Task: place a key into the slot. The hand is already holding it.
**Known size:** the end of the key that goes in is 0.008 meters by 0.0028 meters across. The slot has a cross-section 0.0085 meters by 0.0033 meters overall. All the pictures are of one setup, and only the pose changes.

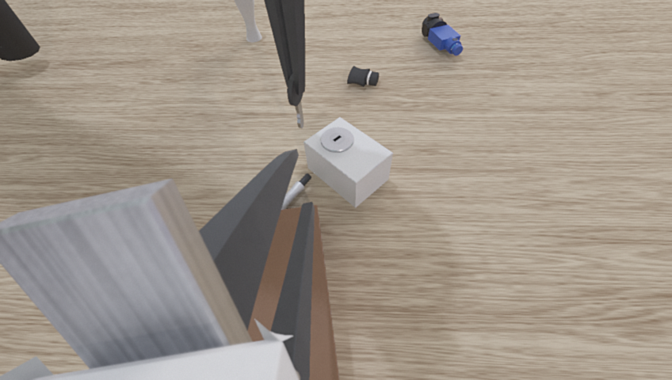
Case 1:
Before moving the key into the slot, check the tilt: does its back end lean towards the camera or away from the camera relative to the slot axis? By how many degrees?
4 degrees away
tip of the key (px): [301, 127]
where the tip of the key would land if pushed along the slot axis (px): [302, 136]

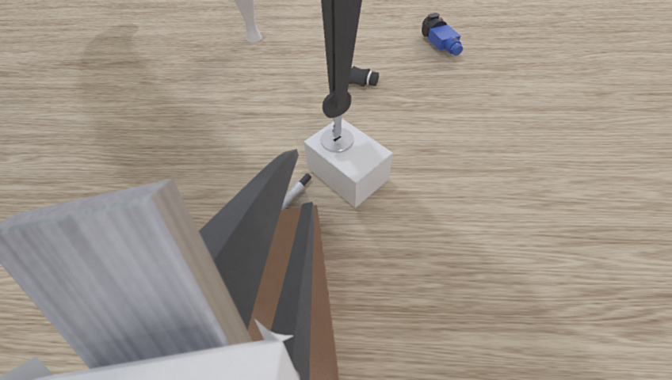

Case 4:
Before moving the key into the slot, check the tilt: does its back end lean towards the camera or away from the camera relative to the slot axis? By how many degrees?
4 degrees towards
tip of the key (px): [336, 136]
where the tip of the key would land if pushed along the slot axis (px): [336, 140]

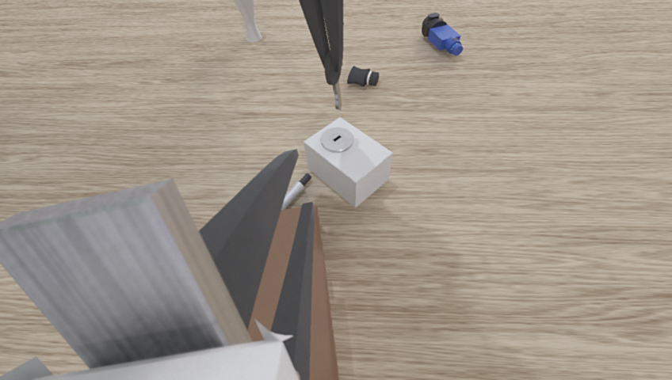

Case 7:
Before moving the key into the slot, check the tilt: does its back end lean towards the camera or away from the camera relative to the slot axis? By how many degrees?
4 degrees away
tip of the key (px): [338, 109]
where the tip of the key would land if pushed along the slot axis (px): [339, 135]

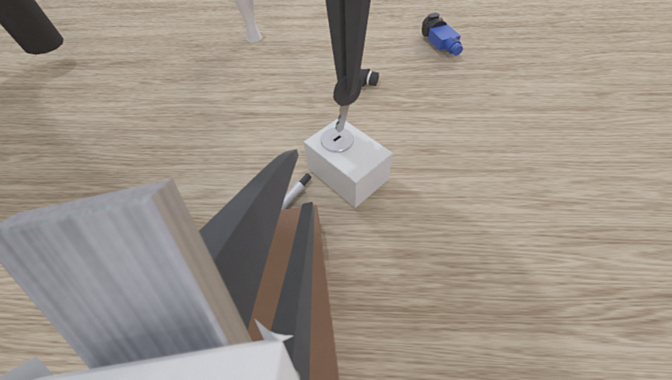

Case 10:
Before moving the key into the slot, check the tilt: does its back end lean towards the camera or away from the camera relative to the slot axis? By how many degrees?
10 degrees away
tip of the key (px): [338, 131]
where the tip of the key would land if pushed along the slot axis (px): [338, 142]

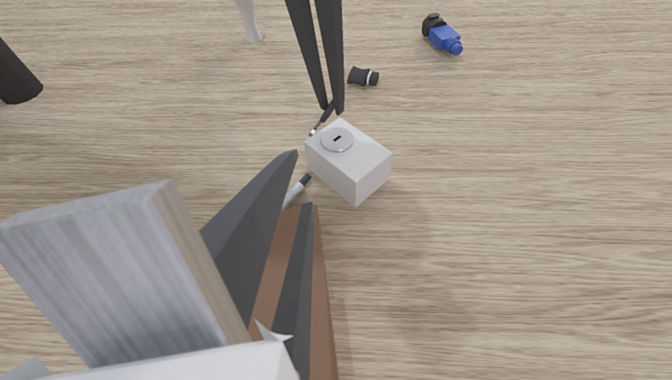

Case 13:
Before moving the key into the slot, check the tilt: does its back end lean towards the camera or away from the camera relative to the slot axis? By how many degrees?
8 degrees towards
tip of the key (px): [309, 135]
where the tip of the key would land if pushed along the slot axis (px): [309, 136]

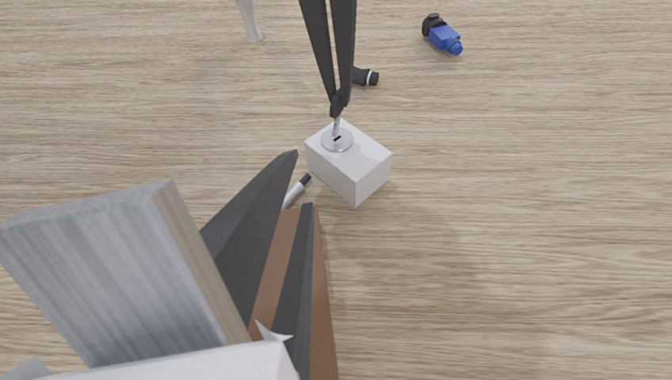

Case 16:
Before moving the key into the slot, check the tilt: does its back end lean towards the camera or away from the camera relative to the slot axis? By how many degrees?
2 degrees towards
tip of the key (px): [334, 136]
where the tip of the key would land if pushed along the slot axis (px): [334, 140]

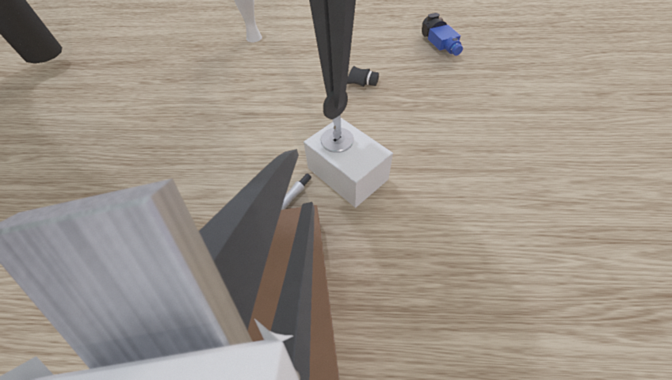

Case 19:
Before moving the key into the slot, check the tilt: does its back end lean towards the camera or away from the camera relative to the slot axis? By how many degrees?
0 degrees
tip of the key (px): [337, 138]
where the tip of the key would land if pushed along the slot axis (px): [337, 138]
